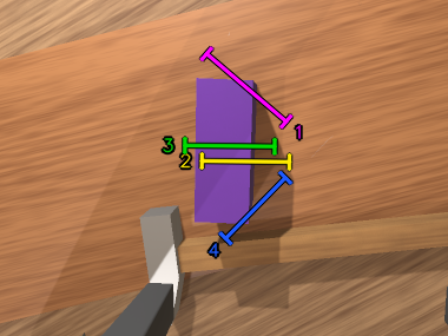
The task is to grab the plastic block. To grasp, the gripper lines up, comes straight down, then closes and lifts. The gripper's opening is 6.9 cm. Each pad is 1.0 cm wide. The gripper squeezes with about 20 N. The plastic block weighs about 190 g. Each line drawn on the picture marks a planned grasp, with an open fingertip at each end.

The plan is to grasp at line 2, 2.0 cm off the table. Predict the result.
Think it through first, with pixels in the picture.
Open fingertips: [201, 160] and [289, 161]
Way in: clear.
The fingers overlap it by 3.9 cm from their tips.
Width at the pads: 3.9 cm
Once gripped, the pads press on it about 5° from head-on.
Weight: about 190 g
Center of mass: [228, 146], 1.3 cm horizontally from the middle of where it's gripped
The pads can hold that.
Answer: It's held firmly, and lifts cleanly.
